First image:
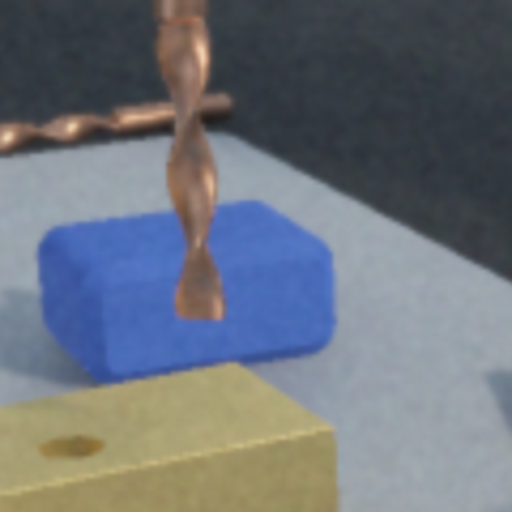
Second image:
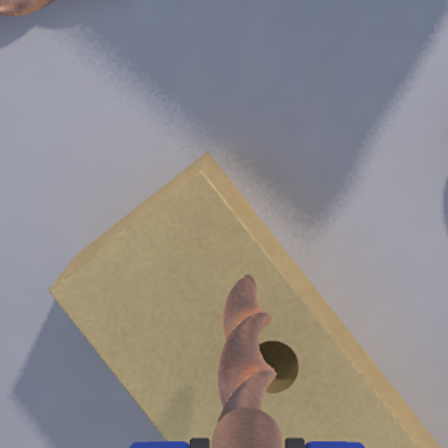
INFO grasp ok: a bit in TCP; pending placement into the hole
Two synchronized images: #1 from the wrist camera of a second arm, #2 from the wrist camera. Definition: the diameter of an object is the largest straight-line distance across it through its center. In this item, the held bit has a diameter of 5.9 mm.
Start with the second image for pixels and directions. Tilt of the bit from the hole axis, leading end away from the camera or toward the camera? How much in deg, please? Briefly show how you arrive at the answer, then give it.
If it were straight, the bit would be seen about 19° from end-on
It's seen about 19° from end-on
Its tail end leans 19 - 19 = 0°
=> 0 deg
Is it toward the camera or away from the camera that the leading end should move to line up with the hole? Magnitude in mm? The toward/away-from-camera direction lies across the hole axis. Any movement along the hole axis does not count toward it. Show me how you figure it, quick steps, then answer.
The second image: leading end at [247, 296], hole at [272, 366]
The first image: leading end at [201, 316], hole at [71, 447]
Let g be the gap along the axis, d the offset away from the second image's camera, and s the offset to the right in the second image
s ≈ -3.1 mm
In the second image it looks -8.6 mm out along the axis: 0.41 g + 0.91 d + 0.03 s = -8.6
In the first image it looks 14.0 mm out along the axis: 0.94 g + 0.1 d - 0.32 s = 14.0
Solving: g = 15.6 mm, d = -16.4 mm
=> away, 16.4 mm
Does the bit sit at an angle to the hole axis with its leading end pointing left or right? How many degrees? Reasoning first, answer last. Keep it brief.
Leading end at [247, 296]
30 mm back along its center line: [247, 413]
If it were straight, that would be at [247, 413]
The difference has a component of 0.0 px left
At about 11.06 px/mm, that's 0.0 / 11.06 = 0.0 mm
Its tail end leans asin(0.0 / 30) = 0° that way
=> 0 deg
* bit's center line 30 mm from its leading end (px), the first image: [183, 58]
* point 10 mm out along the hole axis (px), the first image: [63, 368]
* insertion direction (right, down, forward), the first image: [0.03, 0.91, 0.41]
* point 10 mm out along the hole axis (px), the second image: [274, 399]
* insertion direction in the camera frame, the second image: [0.00, 0.00, 1.00]
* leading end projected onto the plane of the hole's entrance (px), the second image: [247, 261]
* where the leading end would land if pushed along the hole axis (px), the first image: [209, 441]
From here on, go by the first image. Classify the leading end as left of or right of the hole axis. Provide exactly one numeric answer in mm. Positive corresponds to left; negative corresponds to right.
-16.5
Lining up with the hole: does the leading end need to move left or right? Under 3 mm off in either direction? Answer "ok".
left
